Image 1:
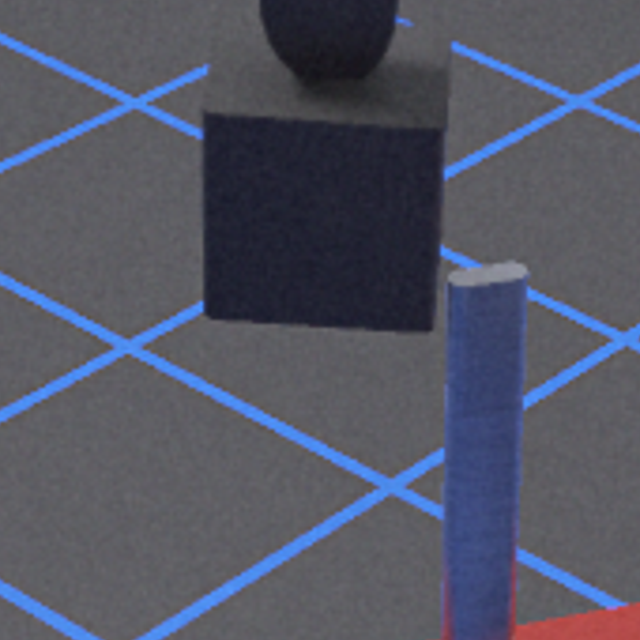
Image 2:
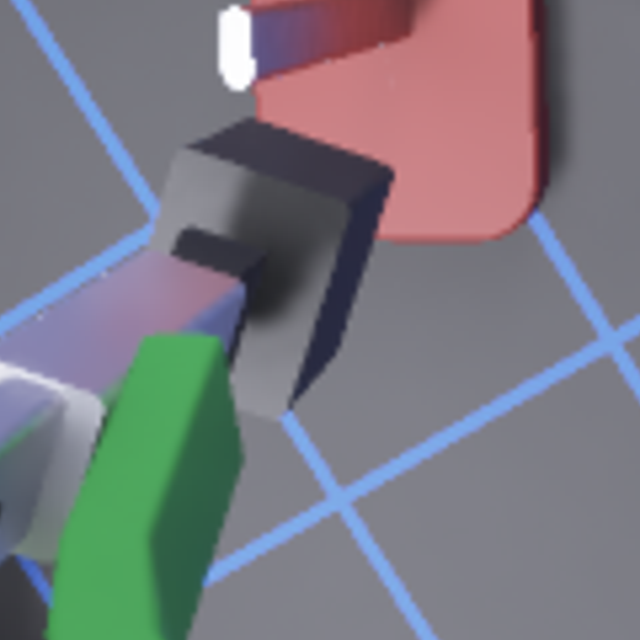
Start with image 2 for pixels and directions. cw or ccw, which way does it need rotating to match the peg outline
ccw
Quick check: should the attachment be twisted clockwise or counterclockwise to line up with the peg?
counterclockwise
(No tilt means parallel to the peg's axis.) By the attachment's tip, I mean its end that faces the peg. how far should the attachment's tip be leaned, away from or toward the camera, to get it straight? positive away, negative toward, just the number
-5.5°
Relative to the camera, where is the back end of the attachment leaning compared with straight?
Toward the camera
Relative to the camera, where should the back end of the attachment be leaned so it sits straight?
Away from the camera
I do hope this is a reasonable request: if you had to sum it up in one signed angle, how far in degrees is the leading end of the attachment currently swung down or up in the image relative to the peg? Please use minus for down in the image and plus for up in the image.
+2.3°
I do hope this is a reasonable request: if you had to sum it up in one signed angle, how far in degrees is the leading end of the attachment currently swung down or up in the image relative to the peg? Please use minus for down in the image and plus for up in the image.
+2.3°
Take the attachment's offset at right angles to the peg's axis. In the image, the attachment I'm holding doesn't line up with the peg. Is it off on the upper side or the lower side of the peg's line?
lower
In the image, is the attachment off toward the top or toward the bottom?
Bottom
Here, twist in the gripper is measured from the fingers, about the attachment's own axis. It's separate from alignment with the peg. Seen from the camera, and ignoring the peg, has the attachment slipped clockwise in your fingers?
Yes
